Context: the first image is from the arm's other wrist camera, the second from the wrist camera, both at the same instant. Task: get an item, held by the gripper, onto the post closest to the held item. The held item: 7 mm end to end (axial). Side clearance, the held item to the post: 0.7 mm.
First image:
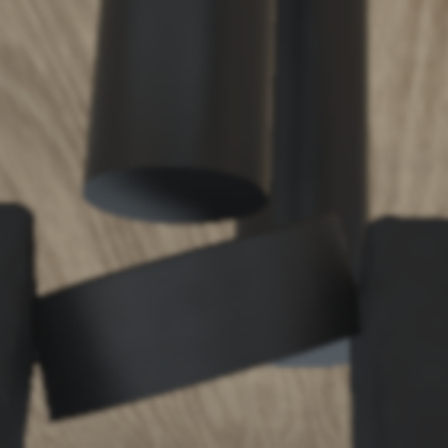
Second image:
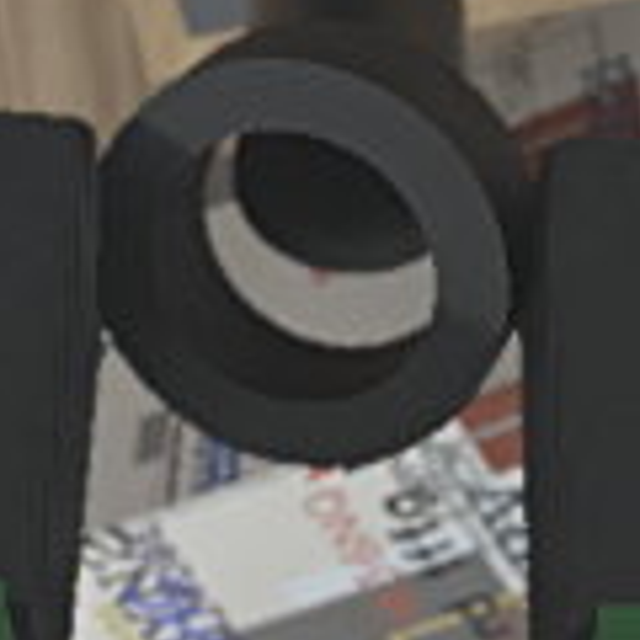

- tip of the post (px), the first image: (175, 197)
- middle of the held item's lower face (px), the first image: (183, 256)
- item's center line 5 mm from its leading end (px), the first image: (202, 338)
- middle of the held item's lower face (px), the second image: (337, 218)
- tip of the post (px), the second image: (353, 178)
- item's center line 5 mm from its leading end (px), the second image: (305, 253)
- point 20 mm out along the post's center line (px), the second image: (349, 436)
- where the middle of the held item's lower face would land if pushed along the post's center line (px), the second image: (338, 175)
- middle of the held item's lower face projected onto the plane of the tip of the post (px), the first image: (187, 198)

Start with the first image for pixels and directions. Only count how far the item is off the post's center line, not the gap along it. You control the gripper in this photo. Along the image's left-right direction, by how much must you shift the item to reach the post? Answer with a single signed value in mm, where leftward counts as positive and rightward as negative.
+0.8 mm

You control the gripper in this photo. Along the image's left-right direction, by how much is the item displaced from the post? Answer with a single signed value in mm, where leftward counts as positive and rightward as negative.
-0.8 mm

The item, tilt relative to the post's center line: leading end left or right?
left

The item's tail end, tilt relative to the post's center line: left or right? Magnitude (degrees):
right, 17°

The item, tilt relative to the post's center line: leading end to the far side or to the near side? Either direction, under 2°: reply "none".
near side

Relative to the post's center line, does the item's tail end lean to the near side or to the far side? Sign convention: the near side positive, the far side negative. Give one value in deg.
-14

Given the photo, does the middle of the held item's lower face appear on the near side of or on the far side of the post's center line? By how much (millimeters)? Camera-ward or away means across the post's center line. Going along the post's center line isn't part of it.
far side, 0.1 mm

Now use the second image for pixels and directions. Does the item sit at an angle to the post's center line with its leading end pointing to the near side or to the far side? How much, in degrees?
far side, 14°

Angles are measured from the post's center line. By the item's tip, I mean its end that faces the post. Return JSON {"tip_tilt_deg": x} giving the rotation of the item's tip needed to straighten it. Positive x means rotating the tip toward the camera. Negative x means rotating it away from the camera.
{"tip_tilt_deg": 14}
